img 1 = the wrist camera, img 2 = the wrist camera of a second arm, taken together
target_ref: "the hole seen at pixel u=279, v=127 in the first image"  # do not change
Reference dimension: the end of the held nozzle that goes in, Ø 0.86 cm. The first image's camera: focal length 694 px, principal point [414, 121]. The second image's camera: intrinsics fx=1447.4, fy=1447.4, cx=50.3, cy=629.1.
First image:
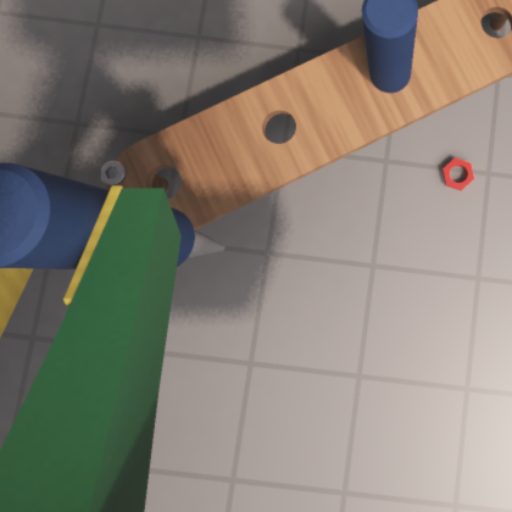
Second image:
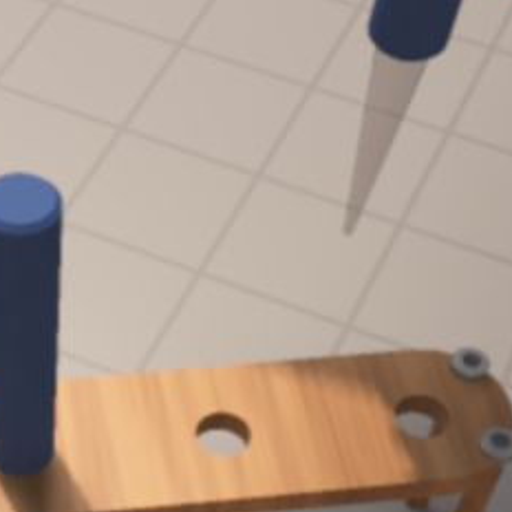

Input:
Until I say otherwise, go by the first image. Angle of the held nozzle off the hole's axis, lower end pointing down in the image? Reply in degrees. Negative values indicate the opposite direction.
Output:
3
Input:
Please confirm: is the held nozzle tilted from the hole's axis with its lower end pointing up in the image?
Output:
no
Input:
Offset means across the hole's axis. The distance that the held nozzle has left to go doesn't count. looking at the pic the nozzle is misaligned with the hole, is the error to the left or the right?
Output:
to the left
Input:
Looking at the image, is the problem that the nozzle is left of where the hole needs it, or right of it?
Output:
It's left of it.
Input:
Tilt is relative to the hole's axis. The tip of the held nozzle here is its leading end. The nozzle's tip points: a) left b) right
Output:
b
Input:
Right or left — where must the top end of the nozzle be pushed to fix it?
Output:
It must be pushed to the right.
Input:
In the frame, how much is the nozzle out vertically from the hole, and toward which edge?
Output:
34.1 mm, toward the bottom edge
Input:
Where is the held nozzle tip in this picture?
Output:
[221, 247]
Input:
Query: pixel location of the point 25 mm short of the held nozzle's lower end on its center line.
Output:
[190, 242]
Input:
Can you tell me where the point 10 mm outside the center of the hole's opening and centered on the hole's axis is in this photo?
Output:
[273, 120]
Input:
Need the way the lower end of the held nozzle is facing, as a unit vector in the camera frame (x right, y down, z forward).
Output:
[0.00, 0.22, 0.98]
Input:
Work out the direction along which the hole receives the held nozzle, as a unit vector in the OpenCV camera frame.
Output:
[-0.03, 0.17, 0.98]
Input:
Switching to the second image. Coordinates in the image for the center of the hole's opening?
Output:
[223, 433]
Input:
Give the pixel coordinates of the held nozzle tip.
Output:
[347, 232]
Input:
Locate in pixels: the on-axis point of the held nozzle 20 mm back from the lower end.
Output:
[374, 143]
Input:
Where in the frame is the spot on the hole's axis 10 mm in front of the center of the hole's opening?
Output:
[230, 396]
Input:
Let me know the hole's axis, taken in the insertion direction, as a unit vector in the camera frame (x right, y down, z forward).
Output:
[-0.02, 0.52, 0.86]
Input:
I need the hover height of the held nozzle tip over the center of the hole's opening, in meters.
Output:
0.0197
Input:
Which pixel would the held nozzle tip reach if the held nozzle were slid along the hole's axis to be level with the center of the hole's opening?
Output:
[326, 312]
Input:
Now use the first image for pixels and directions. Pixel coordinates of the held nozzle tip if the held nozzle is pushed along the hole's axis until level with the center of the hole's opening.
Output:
[238, 247]
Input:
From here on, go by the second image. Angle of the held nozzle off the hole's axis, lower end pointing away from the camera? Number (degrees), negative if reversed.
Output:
3
